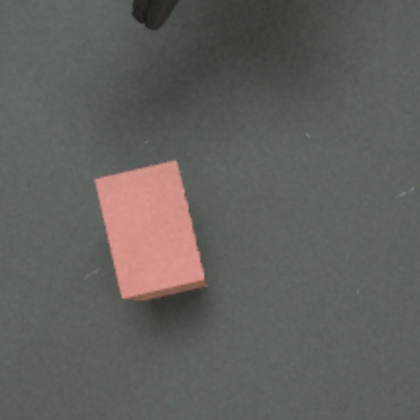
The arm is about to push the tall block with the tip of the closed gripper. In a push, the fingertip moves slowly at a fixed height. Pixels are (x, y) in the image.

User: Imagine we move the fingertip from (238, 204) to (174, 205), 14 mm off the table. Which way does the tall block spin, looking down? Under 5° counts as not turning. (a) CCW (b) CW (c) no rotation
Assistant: a

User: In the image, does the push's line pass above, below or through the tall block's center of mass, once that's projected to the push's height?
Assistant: Above it

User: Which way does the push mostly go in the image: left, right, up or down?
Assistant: left
